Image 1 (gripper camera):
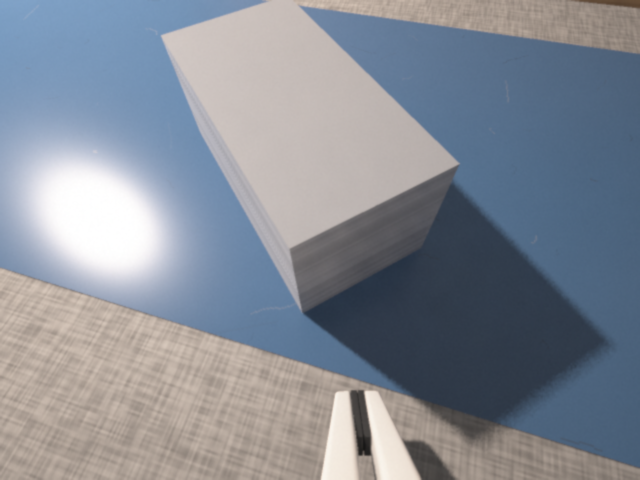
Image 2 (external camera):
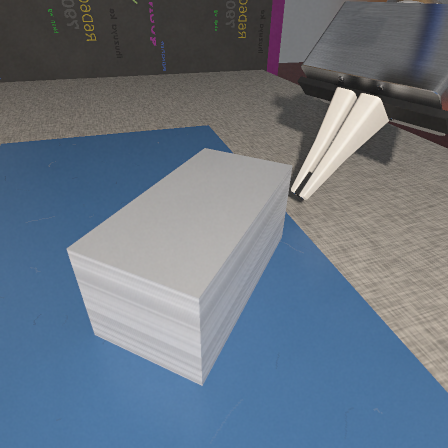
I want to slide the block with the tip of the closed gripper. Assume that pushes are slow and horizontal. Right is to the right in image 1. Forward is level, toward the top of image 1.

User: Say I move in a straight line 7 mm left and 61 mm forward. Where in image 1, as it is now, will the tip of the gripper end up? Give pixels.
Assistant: (333, 245)

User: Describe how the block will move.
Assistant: It slides along with almost no turn.

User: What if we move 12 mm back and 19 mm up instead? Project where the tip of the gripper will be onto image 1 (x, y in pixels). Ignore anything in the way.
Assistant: (363, 435)
